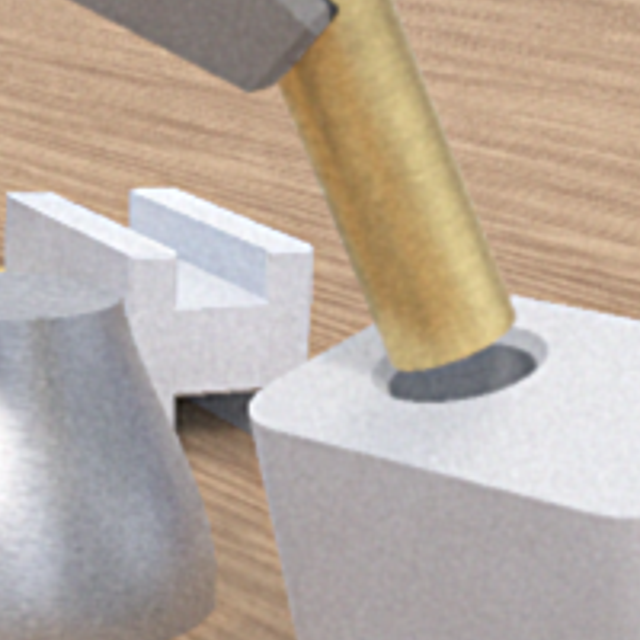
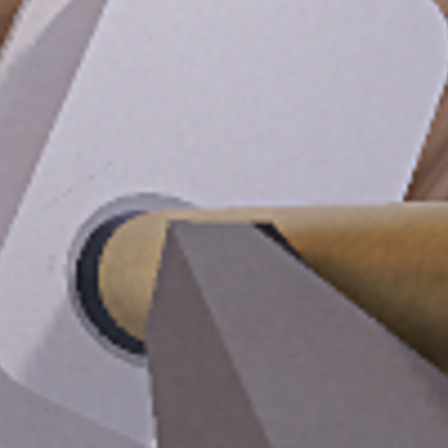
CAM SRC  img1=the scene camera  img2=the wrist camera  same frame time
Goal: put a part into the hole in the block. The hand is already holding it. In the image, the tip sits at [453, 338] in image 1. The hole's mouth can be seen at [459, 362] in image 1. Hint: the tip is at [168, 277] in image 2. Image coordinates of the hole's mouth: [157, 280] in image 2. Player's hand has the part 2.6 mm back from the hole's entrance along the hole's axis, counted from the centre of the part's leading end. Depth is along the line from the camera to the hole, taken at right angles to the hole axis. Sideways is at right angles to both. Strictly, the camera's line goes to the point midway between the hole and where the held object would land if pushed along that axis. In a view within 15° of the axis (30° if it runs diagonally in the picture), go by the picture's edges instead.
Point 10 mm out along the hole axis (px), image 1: [442, 269]
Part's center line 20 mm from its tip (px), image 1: [379, 154]
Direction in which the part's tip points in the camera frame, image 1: [0.36, 0.91, 0.21]
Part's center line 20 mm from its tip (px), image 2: [262, 286]
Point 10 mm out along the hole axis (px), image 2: [199, 262]
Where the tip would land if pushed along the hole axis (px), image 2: [157, 282]
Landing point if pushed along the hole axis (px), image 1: [458, 363]
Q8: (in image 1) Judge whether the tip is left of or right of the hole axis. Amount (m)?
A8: 0.0002 m left
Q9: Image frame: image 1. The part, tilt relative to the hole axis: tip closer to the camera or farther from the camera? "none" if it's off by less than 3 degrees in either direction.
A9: Closer
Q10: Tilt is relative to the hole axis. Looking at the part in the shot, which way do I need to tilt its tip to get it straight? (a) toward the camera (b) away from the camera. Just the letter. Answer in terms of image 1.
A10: b
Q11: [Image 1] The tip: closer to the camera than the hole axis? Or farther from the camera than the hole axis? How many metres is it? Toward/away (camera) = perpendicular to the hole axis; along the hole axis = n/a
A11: 0.0000 m
